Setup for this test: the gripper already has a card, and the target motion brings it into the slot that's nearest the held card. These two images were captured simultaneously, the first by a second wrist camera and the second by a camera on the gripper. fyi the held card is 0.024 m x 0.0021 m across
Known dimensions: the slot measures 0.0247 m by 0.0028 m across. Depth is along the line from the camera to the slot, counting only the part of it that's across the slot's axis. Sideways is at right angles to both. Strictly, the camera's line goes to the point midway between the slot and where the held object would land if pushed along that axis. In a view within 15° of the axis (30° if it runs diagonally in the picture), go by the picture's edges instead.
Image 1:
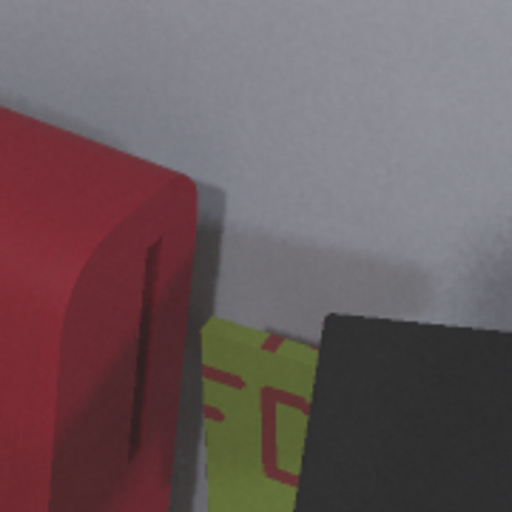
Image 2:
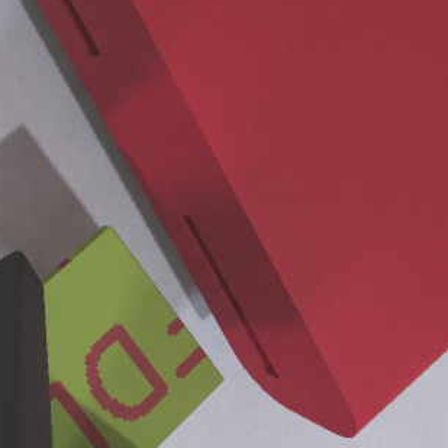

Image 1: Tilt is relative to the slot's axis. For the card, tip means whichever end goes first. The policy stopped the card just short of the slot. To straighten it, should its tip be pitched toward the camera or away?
Its tip should be pitched toward the camera.

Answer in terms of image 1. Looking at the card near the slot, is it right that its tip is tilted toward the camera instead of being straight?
No

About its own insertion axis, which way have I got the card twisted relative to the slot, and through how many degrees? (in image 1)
Counterclockwise, through 5 degrees.

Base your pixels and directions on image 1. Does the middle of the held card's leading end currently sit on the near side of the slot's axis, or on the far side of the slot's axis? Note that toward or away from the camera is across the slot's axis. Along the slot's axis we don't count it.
far side

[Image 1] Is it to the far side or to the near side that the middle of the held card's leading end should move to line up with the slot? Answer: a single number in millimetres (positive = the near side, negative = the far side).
3
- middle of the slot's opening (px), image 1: [144, 352]
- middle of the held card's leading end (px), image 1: [209, 425]
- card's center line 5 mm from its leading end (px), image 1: [256, 441]
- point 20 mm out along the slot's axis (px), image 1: [332, 431]
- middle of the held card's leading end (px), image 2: [165, 302]
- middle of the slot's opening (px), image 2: [229, 297]
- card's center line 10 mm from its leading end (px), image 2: [105, 359]
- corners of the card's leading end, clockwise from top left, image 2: [104, 224], [111, 225], [225, 379], [216, 375]
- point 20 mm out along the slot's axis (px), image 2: [105, 398]
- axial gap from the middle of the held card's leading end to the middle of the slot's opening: 8 mm
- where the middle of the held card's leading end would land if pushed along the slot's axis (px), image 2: [212, 265]
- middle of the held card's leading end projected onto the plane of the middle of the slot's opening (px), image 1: [140, 395]

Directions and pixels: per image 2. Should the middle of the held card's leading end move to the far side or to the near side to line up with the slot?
far side

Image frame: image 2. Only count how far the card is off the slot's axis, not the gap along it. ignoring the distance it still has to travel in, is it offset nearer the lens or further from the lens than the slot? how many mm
nearer the lens, 2 mm
